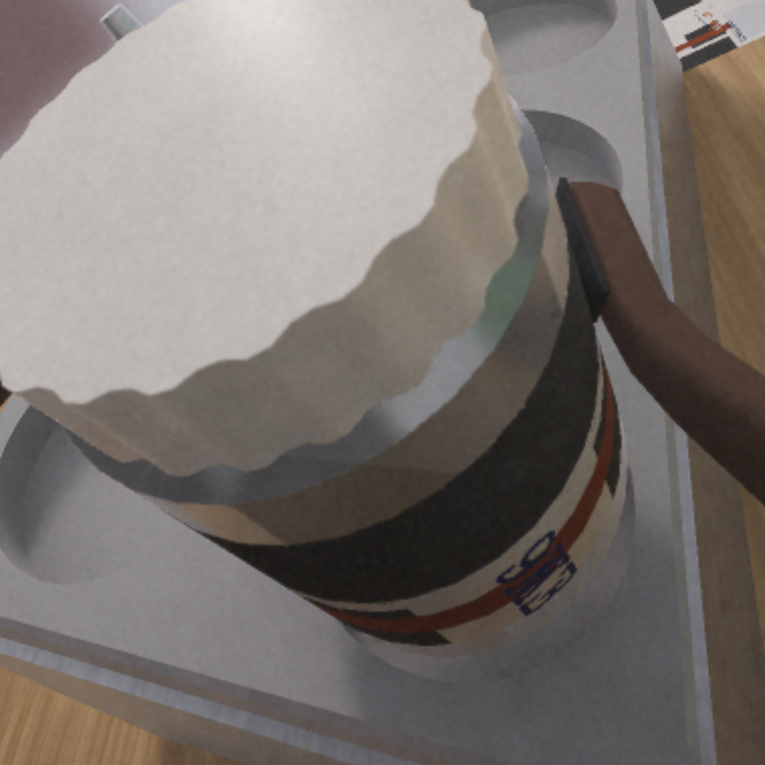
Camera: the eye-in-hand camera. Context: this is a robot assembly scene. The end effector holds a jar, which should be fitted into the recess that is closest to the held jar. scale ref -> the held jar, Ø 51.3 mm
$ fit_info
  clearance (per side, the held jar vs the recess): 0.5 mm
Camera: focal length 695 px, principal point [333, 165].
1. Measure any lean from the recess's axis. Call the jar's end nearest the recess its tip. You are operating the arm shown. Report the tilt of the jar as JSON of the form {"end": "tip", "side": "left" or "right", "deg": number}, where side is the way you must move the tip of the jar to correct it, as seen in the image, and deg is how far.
{"end": "tip", "side": "left", "deg": 6}

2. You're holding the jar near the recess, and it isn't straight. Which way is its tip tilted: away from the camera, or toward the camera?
away
